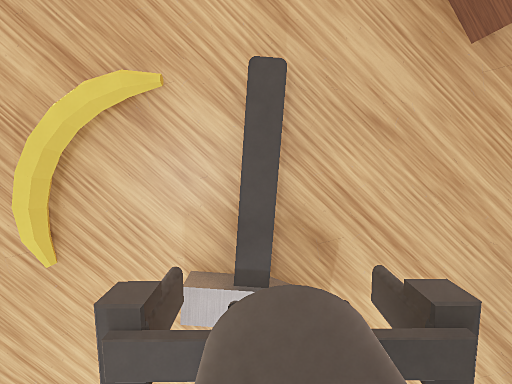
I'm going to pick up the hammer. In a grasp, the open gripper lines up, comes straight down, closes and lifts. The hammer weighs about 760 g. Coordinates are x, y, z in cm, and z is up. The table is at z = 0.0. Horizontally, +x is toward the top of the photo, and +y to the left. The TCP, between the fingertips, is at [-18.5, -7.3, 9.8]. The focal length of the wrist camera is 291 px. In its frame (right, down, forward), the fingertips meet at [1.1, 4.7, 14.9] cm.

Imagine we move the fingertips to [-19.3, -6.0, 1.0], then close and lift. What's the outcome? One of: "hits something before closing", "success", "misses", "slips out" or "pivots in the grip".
pivots in the grip

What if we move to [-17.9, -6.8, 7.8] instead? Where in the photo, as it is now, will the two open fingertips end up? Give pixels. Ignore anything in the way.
[184, 258] and [349, 257]

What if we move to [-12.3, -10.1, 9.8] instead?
[238, 162] and [434, 160]

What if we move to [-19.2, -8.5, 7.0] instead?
[216, 274] and [372, 273]

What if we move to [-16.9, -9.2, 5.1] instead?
[229, 230] and [373, 229]
